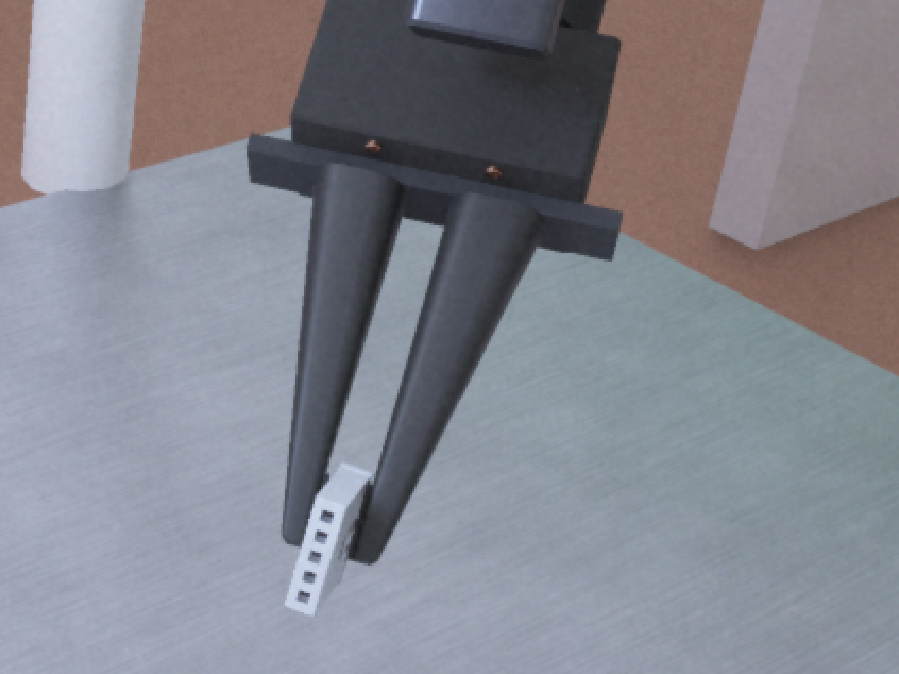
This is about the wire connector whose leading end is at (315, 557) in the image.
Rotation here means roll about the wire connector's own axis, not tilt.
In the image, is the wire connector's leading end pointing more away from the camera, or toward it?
toward

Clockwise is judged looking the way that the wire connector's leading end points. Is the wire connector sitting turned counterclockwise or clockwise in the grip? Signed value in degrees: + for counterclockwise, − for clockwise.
4
